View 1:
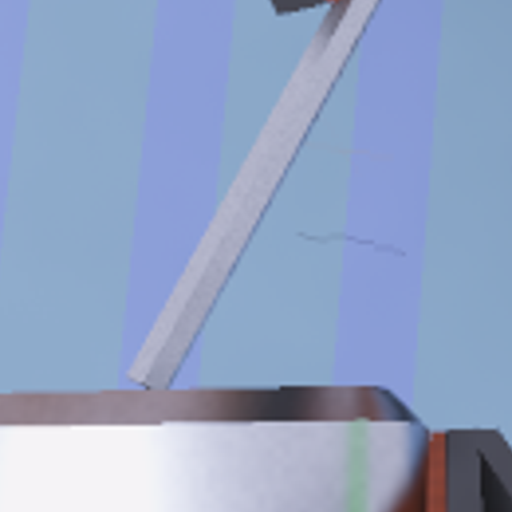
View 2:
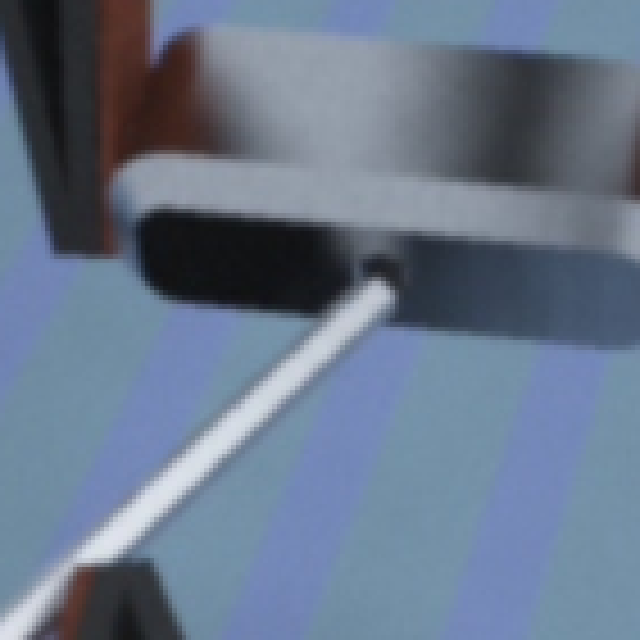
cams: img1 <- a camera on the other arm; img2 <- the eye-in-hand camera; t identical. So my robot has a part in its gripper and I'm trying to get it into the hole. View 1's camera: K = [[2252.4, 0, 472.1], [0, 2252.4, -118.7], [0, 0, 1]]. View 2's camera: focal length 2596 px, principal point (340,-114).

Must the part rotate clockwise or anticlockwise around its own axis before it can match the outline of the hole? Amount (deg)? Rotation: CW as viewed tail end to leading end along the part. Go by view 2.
Hard to tell from this view: somewhere between 9 deg clockwise and 24 deg anticlockwise. I'd look again from closer, or from another side.

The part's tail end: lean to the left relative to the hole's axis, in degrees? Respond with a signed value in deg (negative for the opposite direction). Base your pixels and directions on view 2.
28

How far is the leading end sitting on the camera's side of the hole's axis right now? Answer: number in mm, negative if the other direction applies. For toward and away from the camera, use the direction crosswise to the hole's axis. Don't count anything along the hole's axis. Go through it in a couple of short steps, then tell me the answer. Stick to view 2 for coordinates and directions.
View 2: leading end at (379,294), hole at (381,274)
View 1: leading end at (145,387), hole at (141,397)
Let g be the gap along the axis, d the offset away from view 2's camera, and s the offset to the right in view 2
s ≈ 0.2 mm
In view 2 it looks 1.3 mm out along the axis: 0.73 g + 0.68 d = 1.3
In view 1 it looks 0.6 mm out along the axis: 0.99 g - 0.1 d - 0.04 s = 0.6
Solving: g = 0.7 mm, d = 1.1 mm
Answer: -1.1

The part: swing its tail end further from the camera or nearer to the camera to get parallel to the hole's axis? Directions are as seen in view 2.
Nearer
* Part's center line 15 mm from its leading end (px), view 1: (251,194)
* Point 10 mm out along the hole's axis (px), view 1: (146,250)
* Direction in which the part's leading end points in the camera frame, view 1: [-0.46, 0.85, -0.25]
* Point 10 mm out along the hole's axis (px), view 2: (353,387)
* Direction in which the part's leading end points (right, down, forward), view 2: [0.63, -0.48, 0.60]
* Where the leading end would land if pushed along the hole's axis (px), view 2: (381,286)
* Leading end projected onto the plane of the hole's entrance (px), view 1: (144,398)
